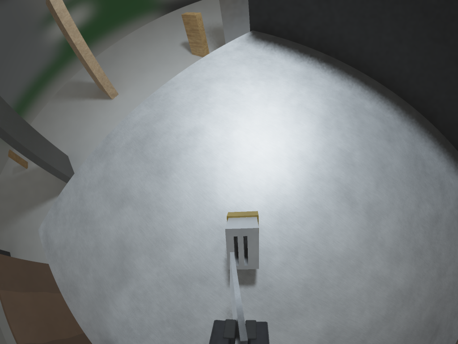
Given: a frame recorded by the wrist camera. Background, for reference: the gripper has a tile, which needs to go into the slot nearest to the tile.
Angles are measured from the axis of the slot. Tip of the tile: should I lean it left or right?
Right.
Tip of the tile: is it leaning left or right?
Left.
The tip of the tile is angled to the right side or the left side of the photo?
It is angled to the left side.
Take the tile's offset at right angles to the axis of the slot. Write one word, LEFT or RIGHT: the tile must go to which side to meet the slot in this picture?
RIGHT
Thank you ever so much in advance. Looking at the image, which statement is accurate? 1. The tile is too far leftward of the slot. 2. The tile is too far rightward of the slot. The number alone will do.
1
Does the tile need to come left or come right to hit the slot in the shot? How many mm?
Right, 2.3 mm
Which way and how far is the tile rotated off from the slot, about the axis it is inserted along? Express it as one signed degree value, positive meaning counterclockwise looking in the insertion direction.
-3°
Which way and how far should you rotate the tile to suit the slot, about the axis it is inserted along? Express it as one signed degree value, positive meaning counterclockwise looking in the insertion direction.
+3°
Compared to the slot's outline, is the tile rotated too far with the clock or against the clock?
with
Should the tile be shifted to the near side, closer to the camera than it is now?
No
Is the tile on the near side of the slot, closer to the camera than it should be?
Yes
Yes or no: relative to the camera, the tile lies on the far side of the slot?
No
